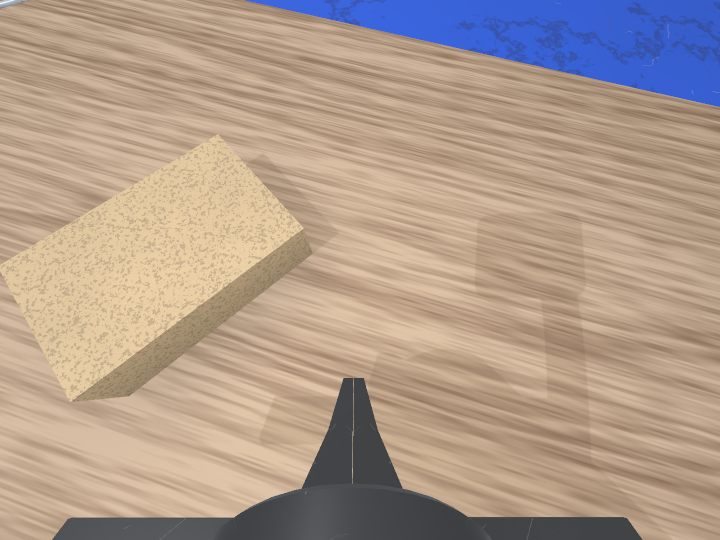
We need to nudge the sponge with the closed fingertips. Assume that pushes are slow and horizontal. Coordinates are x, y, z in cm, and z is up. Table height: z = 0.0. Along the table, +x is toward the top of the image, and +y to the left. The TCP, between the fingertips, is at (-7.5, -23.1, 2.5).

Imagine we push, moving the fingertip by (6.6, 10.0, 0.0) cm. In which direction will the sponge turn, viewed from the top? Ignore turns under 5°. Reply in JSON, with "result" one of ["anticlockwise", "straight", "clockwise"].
{"result": "straight"}
